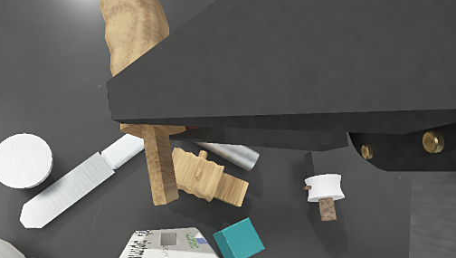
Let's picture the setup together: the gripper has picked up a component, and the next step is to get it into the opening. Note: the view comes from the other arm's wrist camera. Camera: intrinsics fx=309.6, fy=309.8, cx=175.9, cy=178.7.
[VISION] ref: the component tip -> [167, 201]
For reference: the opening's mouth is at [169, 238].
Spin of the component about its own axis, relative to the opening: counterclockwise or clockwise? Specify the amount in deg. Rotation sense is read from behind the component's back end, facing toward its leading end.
clockwise, 13°
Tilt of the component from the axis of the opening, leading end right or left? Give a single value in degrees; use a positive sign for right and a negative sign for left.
6
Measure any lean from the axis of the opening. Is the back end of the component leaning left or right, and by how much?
Left, 6°
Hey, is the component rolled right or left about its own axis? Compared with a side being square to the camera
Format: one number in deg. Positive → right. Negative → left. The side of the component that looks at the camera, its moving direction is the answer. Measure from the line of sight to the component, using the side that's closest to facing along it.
-13
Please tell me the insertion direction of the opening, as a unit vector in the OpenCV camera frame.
[0.06, 1.00, -0.01]
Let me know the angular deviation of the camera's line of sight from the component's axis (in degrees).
86°
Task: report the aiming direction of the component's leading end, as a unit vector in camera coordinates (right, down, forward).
[0.16, 0.99, 0.00]
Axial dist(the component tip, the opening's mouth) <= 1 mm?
no
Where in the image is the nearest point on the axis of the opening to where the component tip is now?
[167, 201]
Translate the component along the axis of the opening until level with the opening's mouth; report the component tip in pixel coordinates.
[169, 237]
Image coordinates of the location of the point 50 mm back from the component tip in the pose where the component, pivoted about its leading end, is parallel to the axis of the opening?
[158, 41]
